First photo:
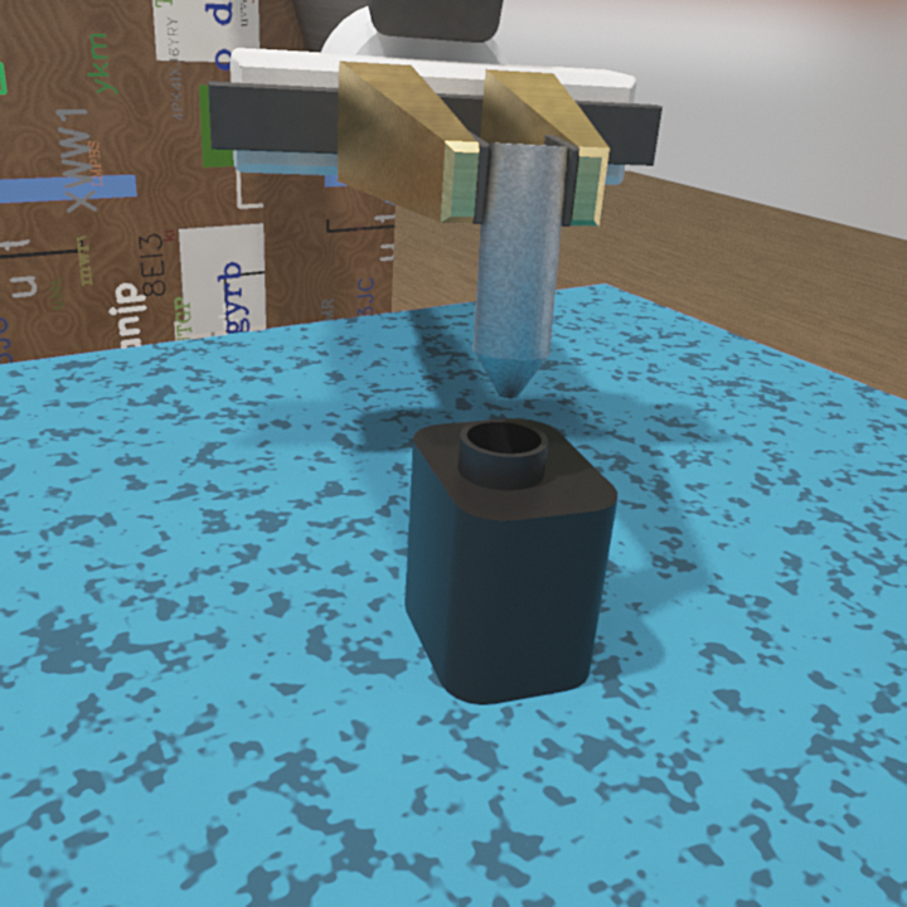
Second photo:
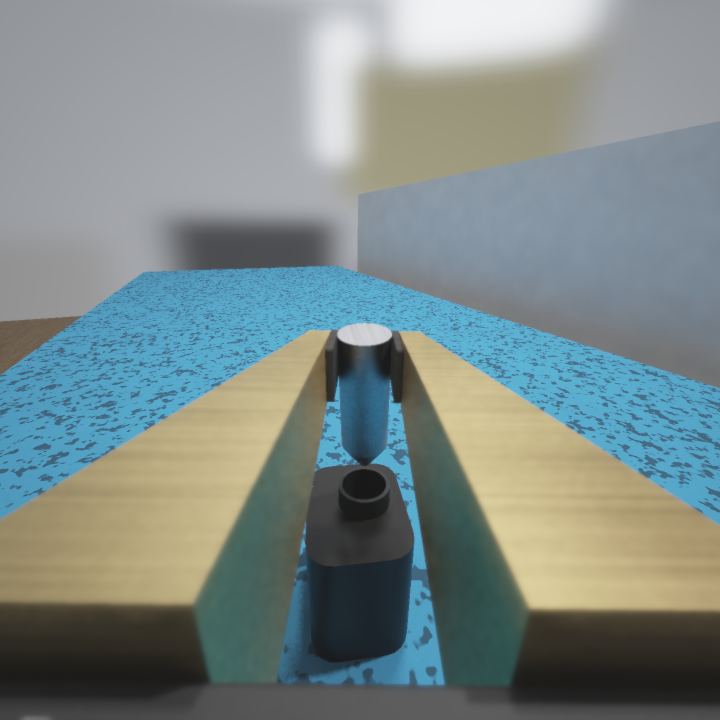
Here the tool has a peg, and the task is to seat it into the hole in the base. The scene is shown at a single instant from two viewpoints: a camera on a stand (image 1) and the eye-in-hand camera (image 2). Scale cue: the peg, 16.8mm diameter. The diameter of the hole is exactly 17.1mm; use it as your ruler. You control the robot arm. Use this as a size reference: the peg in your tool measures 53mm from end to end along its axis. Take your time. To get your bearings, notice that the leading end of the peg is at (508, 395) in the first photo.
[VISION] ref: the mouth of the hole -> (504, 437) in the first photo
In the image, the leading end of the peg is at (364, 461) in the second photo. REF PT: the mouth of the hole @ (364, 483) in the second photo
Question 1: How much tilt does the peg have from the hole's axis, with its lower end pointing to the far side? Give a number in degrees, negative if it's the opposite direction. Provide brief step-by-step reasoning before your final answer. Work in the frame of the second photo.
Lower end at (364, 461)
50 mm back along its center line: (364, 342)
If it were straight, that would be at (366, 335)
The difference has a component of 5.9 px to the near side
At about 0.95 px/mm, that's 5.9 / 0.95 = 6.2 mm
Its top leans asin(6.2 / 50) = 7° that way, so its lower end points to the far side
Answer: 7
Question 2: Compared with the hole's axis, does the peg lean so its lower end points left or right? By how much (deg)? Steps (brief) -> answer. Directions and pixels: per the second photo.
Lower end at (364, 461)
50 mm back along its center line: (364, 342)
If it were straight, that would be at (366, 335)
The difference has a component of 1.6 px left
At about 3.13 px/mm, that's 1.6 / 3.13 = 0.5 mm
Its top leans asin(0.5 / 50) = 1° that way, so its lower end points right
Answer: Right, 1°
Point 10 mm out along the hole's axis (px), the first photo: (508, 396)
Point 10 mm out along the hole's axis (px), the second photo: (364, 462)
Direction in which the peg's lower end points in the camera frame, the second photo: [0.00, 0.89, 0.47]
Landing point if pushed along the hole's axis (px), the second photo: (364, 483)
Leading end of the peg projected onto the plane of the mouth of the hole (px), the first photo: (504, 437)
